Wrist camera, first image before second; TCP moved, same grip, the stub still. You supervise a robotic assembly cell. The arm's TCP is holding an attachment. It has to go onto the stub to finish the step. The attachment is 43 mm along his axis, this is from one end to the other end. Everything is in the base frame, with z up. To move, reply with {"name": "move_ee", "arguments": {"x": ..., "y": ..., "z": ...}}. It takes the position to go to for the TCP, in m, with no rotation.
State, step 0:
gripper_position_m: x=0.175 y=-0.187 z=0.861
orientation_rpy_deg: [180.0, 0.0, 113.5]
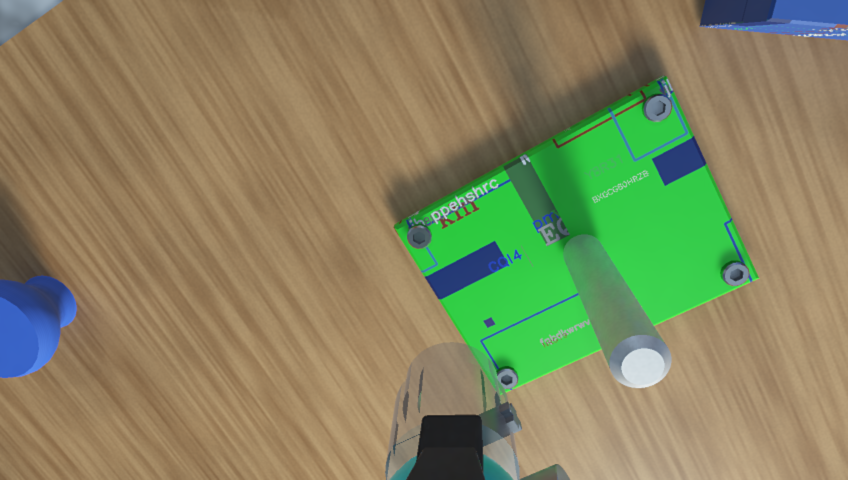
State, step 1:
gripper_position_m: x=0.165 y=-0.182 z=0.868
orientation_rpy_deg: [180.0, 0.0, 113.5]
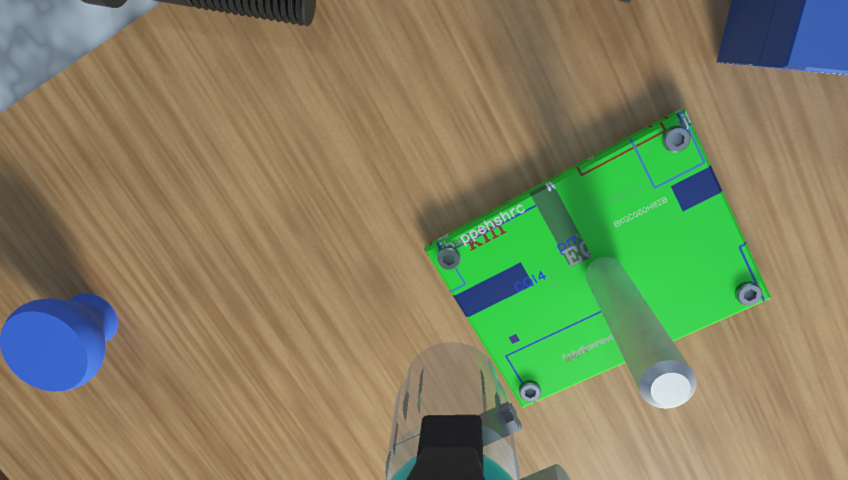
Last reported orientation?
[180.0, 0.0, 113.5]

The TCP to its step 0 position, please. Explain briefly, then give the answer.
Now at x=0.165 y=-0.182 z=0.868
Move by x=0.010 y=-0.005 z=-0.007
x: 0.165 + 0.010 = 0.175
y: -0.182 - 0.005 = -0.187
z: 0.868 - 0.007 = 0.861
Answer: {"name": "move_ee", "arguments": {"x": 0.175, "y": -0.187, "z": 0.861}}
